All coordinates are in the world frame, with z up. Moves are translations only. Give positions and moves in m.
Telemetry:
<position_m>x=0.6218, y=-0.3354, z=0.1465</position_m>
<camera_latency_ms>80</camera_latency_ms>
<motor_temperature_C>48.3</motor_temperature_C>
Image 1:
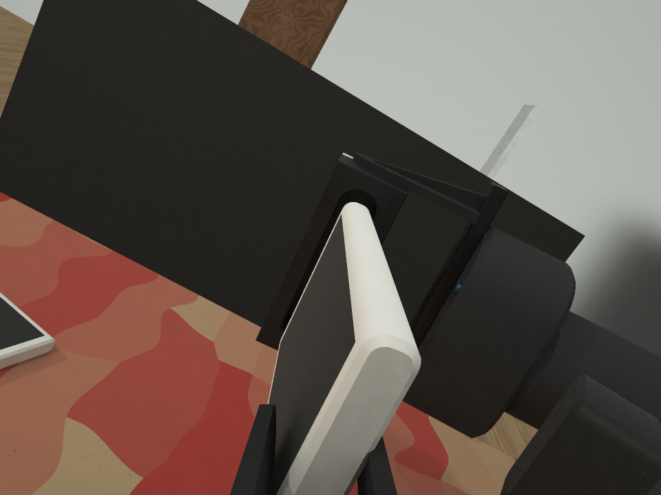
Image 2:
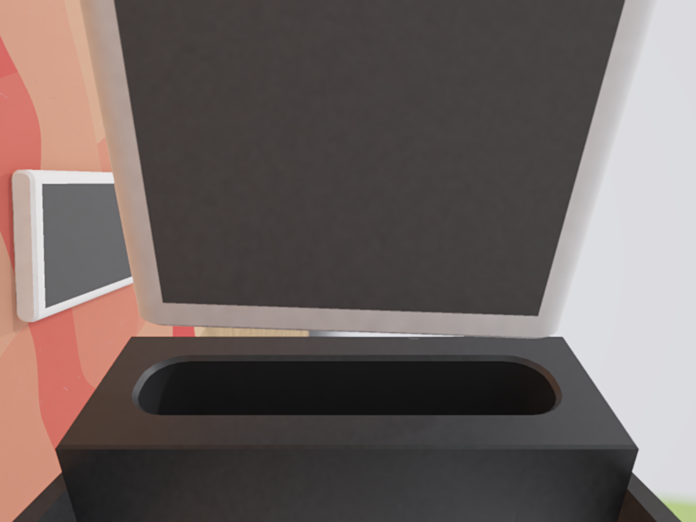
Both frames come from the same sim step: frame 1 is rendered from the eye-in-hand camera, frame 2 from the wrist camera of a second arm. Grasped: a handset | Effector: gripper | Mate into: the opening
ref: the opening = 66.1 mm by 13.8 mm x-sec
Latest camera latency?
80 ms
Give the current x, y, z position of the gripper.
x=0.6218, y=-0.3354, z=0.1465
